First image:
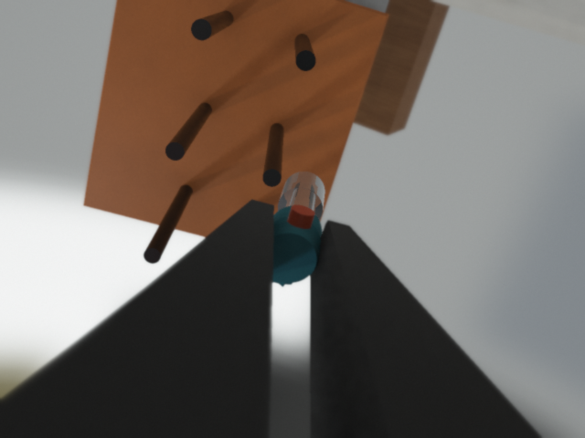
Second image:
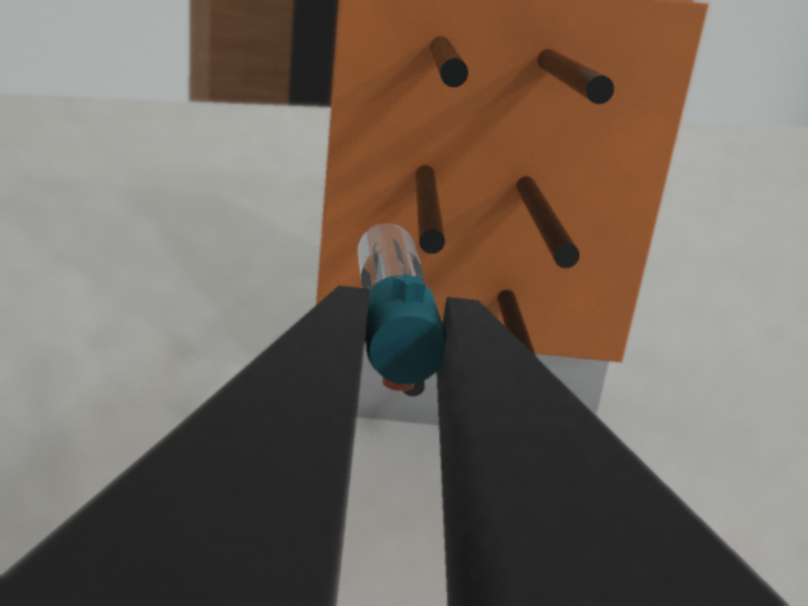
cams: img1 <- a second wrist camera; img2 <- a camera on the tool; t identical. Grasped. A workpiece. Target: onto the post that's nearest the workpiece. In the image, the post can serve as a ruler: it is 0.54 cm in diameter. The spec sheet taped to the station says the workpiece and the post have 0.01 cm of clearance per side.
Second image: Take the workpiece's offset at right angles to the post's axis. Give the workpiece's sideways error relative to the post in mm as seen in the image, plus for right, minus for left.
-9 mm
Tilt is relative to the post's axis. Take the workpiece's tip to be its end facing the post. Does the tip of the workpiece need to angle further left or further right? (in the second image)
Further right
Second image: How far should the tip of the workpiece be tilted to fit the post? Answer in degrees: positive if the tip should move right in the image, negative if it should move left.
+5°
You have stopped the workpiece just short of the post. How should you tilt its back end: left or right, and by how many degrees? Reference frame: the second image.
Left, 5°
